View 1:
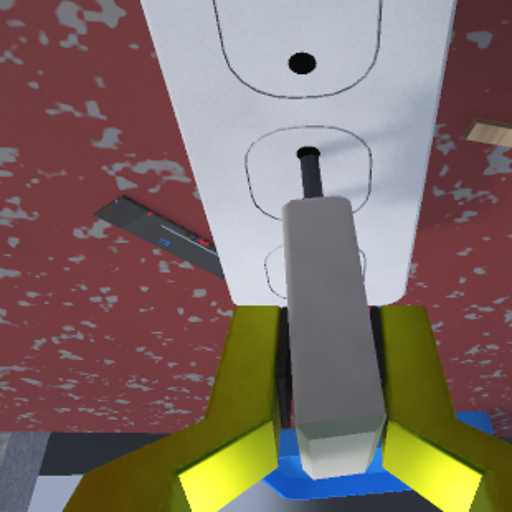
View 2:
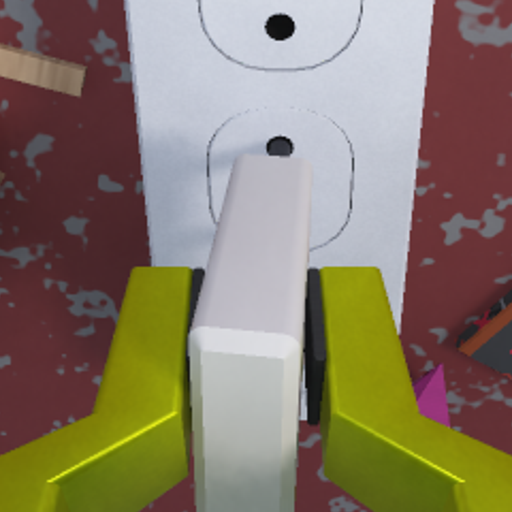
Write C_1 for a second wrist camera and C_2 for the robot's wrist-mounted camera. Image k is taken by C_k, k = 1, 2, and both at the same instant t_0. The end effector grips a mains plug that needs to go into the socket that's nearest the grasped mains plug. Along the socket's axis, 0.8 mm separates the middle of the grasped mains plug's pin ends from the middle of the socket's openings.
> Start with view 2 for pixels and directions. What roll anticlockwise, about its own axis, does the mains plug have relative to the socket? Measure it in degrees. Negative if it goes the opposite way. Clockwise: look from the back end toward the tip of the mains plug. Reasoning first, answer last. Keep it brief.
Across its tip, its midline runs from (269, 185) to (289, 187)
Matched to the socket, that would run from (269, 185) to (289, 186)
So it's rolled about 1° clockwise
Answer: -1
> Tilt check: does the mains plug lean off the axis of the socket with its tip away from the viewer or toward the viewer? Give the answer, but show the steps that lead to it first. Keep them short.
If it were straight, the mains plug would be seen about 39° from end-on
It's seen about 36° from end-on
Its back end leans 39 - 36 = 3° toward the viewer, so its tip points away from the viewer
Answer: Away
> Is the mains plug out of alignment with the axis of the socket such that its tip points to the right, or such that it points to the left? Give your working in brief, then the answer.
Tip at (279, 186)
50 mm back along its center line: (250, 393)
If it were straight, that would be at (275, 407)
The difference has a component of 25.1 px to the left
At about 6.93 px/mm, that's 25.1 / 6.93 = 3.6 mm
Its back end leans asin(3.6 / 50) = 4° that way, so its tip points to the right
Answer: Right
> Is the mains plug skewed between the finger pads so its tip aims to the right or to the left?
Right
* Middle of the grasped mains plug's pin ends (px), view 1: (310, 182)
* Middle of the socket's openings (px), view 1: (309, 179)
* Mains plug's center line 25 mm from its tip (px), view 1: (320, 276)
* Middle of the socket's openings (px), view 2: (279, 184)
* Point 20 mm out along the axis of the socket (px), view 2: (278, 253)
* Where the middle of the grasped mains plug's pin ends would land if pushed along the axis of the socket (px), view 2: (279, 183)
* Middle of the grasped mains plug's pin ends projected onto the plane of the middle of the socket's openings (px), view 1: (310, 179)
